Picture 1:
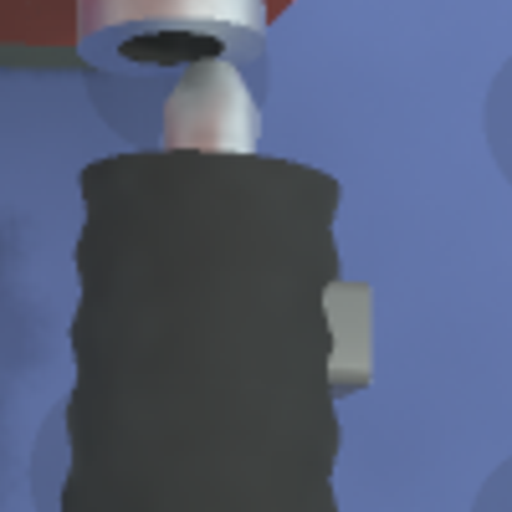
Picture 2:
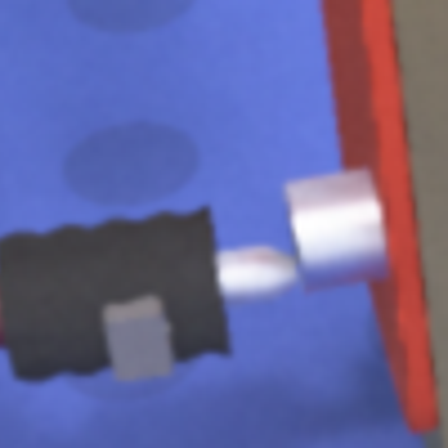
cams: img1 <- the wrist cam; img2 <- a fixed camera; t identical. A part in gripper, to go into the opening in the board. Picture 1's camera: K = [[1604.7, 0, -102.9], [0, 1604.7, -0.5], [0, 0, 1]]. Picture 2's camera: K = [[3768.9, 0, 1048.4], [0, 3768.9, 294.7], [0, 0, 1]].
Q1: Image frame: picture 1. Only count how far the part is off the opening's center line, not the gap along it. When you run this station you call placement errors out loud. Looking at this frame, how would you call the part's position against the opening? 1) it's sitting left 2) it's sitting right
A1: 2
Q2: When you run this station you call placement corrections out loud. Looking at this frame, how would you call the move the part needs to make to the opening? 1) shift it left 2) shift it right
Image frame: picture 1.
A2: 1
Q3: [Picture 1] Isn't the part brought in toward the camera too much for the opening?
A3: No
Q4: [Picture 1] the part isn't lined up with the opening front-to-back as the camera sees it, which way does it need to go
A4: forward, toward the camera
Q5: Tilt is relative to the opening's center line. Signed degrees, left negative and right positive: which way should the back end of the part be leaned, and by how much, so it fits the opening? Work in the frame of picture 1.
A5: +4°
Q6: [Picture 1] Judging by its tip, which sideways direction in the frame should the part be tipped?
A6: Left
